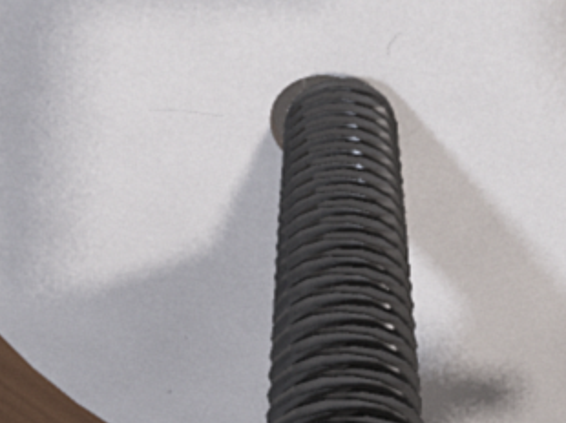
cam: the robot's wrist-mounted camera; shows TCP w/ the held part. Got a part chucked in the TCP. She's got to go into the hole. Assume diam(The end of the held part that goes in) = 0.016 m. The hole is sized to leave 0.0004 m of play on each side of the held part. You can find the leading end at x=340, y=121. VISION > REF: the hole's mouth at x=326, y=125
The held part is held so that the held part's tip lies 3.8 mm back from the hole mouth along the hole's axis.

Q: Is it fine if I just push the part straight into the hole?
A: No. Tilt the part's rear end 8° to the left and 6° nearer to the camera, pivoting on its leading end. Move the part 2 mm to the left and 4 mm further from the camera. Then slide it straight in.

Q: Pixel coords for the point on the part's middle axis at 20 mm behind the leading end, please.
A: x=342, y=224

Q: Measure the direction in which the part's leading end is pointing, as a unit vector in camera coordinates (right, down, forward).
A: [-0.06, -0.67, 0.74]

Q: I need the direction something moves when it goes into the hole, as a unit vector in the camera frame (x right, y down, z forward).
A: [0.05, -0.57, 0.82]

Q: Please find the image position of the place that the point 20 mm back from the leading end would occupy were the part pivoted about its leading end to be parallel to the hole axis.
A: x=323, y=208

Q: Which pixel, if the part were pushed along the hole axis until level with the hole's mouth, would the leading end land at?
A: x=343, y=107

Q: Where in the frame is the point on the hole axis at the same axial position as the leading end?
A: x=323, y=139

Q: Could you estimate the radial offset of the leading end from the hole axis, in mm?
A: 4
